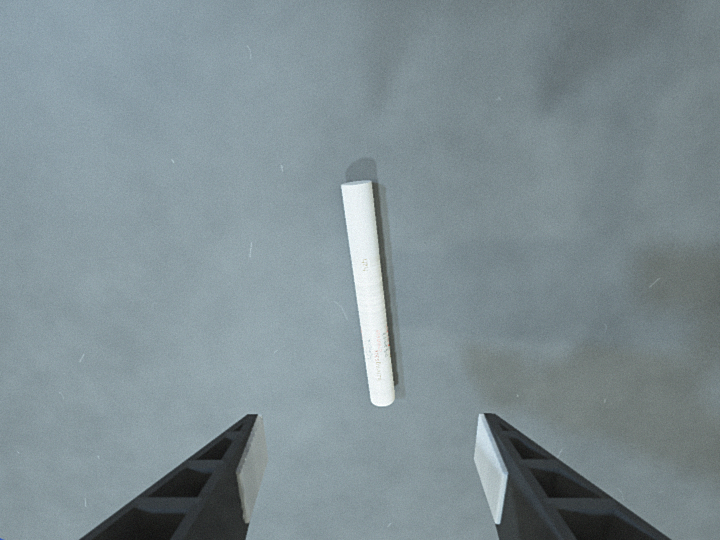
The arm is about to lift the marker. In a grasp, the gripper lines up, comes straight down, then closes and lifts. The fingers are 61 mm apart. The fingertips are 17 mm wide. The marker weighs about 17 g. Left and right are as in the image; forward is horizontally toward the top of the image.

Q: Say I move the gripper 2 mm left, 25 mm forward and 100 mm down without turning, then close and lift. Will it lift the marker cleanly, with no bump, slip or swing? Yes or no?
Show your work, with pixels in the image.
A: Open fingertips: [305, 253] and [422, 251]
Their height above the table: 25 mm
Way in: clear.
Between the pads: nothing. They close 9 mm short of it.
Answer: No
